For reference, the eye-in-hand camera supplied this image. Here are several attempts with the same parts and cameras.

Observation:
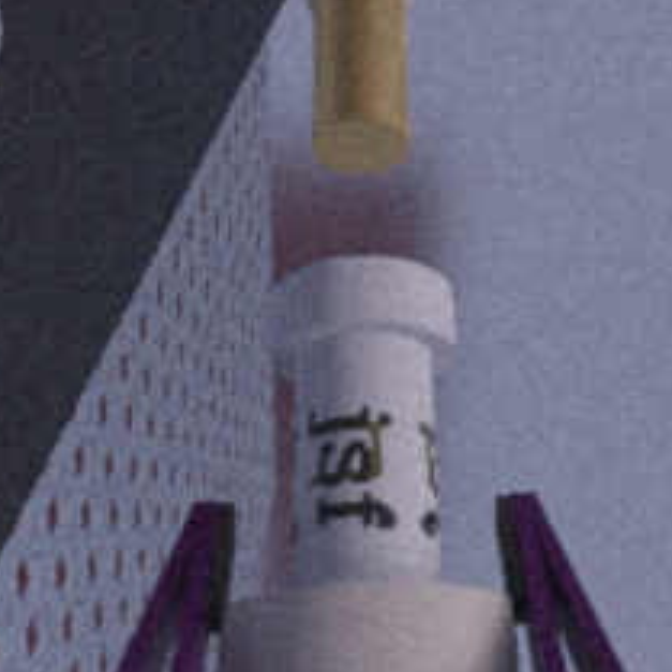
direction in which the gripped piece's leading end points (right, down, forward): [-0.03, -0.84, 0.55]

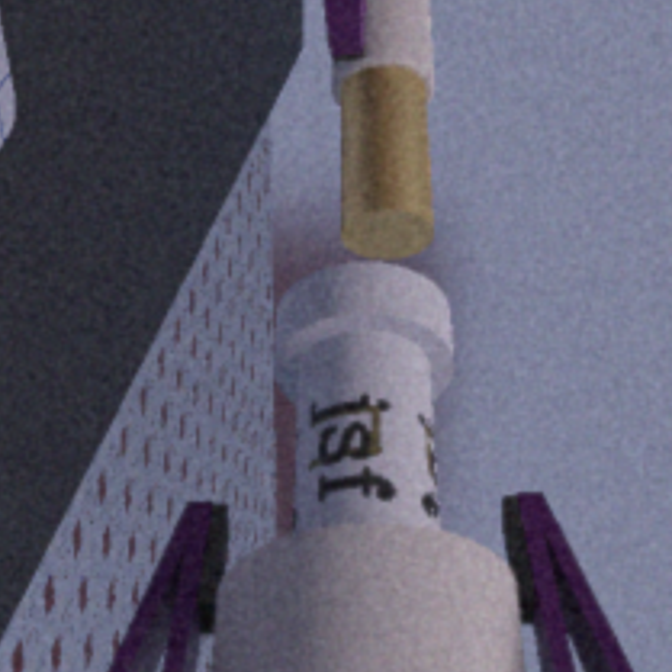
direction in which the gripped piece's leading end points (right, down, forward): [-0.04, -0.68, 0.73]

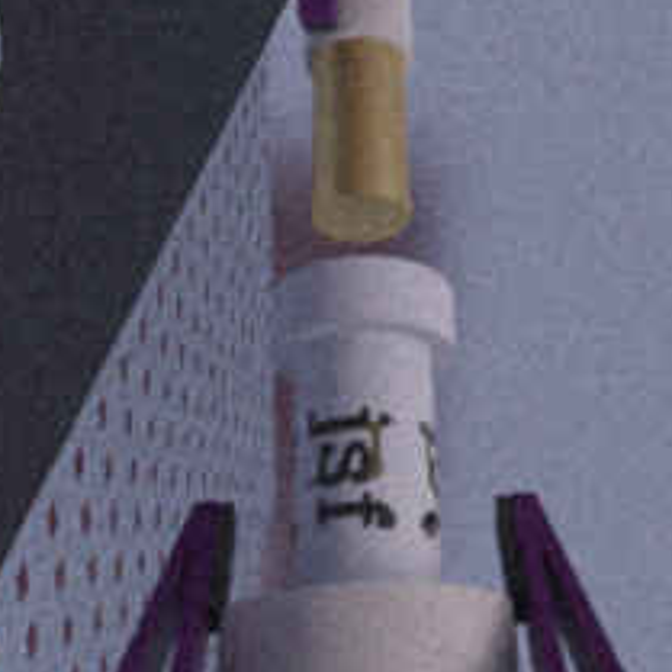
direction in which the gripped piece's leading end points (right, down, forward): [-0.03, -0.84, 0.55]

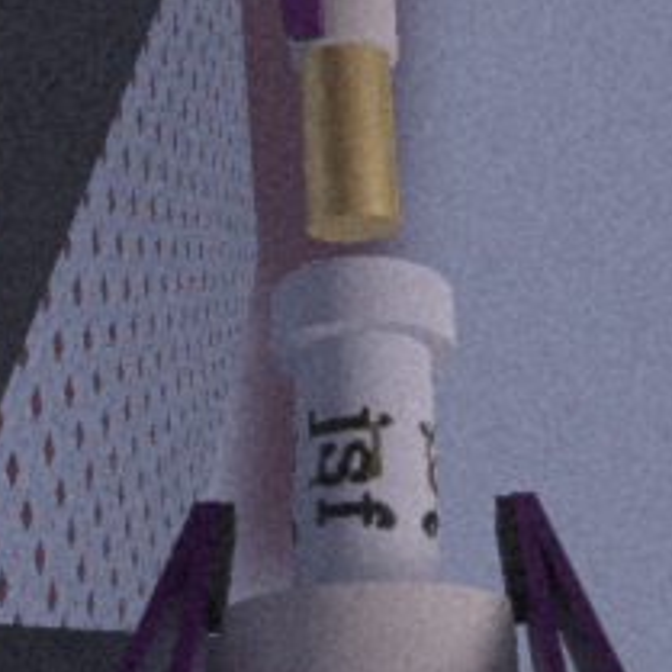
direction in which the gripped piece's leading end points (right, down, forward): [-0.03, -0.84, 0.55]

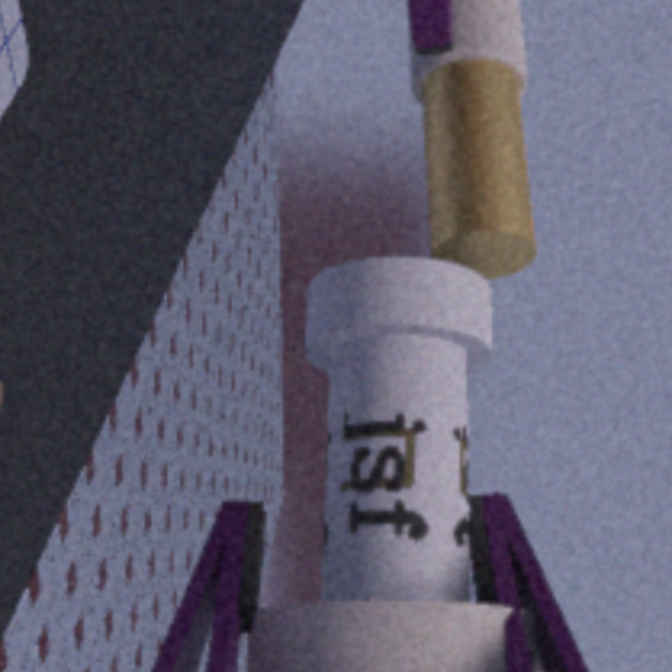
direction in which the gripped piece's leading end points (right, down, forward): [0.01, -0.88, 0.48]

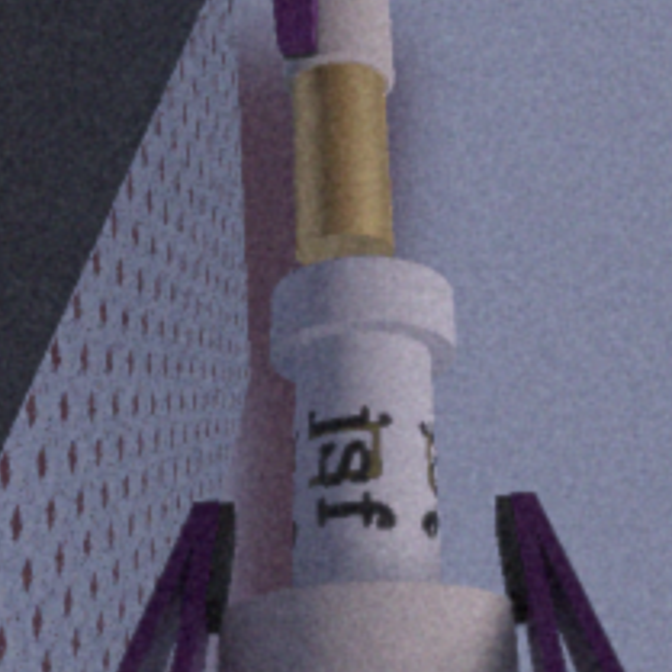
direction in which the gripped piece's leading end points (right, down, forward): [-0.03, -0.84, 0.55]

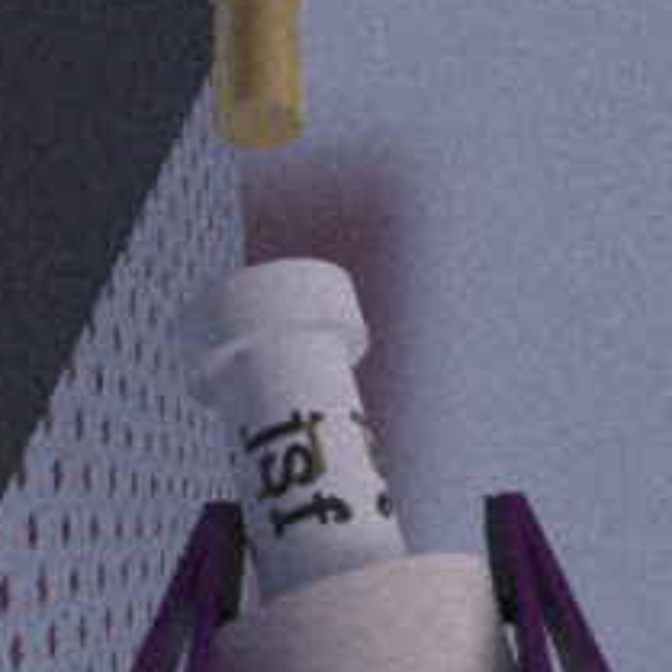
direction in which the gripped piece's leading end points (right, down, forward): [-0.30, -0.79, 0.53]

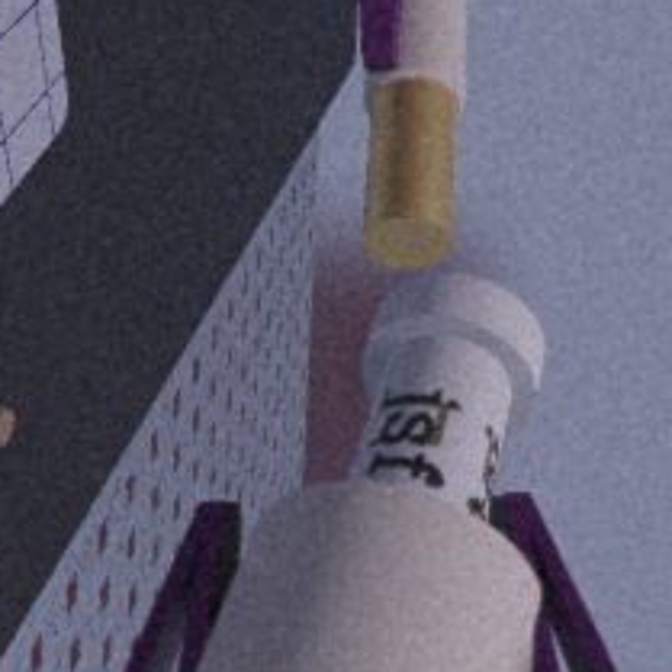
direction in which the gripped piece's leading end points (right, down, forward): [0.23, -0.55, 0.80]
